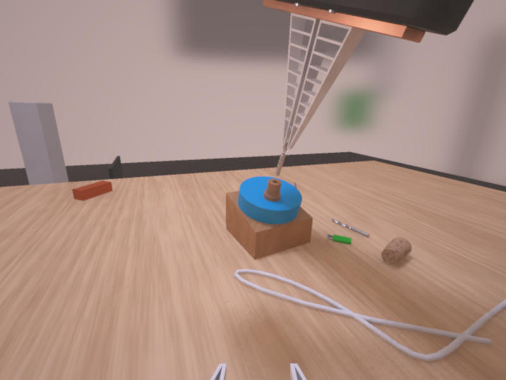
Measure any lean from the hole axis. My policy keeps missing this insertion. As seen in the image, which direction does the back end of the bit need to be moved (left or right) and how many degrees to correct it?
Left, 4 degrees
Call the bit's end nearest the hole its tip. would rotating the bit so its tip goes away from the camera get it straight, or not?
no
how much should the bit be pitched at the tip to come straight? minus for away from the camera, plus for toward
+6°
